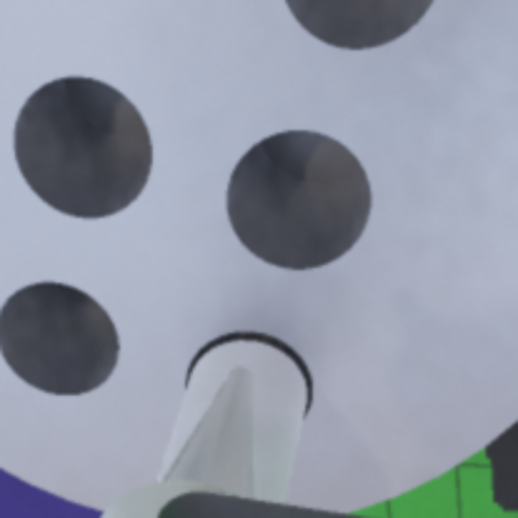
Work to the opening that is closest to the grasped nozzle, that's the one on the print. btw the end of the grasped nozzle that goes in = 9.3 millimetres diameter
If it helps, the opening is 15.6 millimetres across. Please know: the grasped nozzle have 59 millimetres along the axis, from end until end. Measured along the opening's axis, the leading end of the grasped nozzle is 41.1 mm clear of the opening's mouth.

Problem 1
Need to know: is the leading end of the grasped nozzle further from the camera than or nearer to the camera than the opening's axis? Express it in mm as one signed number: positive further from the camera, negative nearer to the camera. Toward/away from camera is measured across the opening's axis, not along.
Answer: -4
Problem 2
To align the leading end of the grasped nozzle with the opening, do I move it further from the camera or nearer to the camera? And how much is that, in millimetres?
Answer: further, 4 mm
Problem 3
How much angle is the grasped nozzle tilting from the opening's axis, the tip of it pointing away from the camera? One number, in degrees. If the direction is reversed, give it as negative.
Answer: -3
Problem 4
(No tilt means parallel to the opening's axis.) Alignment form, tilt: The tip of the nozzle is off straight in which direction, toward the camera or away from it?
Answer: The tip is off straight by 3° toward the camera.
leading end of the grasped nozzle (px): x=240, y=375
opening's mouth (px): x=297, y=202
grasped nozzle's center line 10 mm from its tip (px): x=220, y=448
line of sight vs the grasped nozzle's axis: 35°
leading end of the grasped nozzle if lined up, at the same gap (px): x=239, y=416
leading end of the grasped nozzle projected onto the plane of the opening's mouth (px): x=299, y=165
